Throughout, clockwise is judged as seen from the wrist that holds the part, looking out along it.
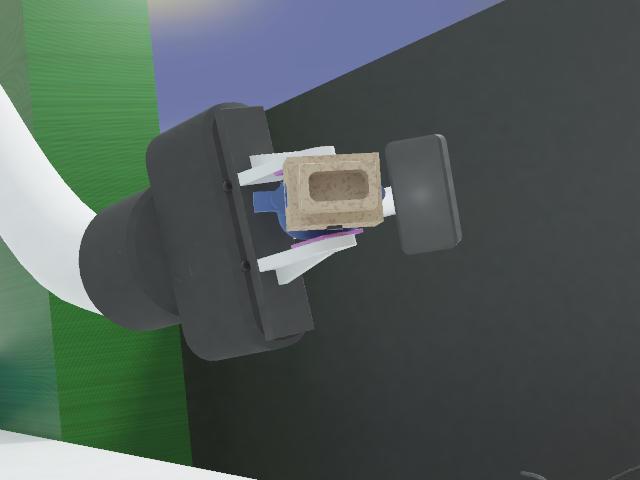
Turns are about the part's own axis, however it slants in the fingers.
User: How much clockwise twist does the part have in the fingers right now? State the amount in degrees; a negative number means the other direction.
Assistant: -9
